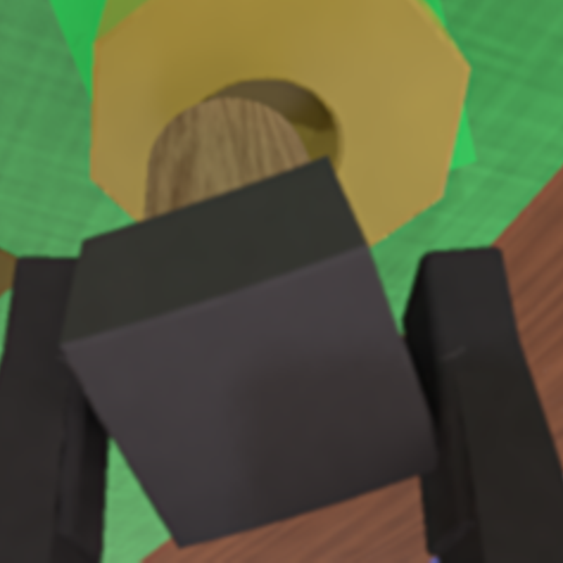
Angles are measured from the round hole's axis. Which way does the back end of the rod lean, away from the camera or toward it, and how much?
Toward the camera, 9 degrees.
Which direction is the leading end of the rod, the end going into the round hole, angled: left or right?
left
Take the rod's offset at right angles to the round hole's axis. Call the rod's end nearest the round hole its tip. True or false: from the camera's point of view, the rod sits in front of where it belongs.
True
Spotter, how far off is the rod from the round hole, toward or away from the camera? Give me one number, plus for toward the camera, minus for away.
+4 mm
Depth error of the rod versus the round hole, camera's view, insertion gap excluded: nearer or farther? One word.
nearer
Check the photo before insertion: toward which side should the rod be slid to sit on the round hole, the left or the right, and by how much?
The right, 6 mm
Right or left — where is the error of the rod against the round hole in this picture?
Left
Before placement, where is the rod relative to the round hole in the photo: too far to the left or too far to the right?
It's too far to the left.
